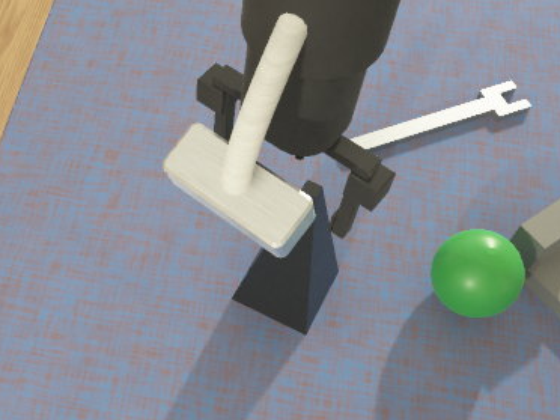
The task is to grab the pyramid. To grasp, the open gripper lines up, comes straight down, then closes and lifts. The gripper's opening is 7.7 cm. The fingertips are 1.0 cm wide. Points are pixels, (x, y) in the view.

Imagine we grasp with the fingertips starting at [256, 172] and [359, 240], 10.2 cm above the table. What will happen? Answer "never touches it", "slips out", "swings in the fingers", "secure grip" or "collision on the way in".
secure grip
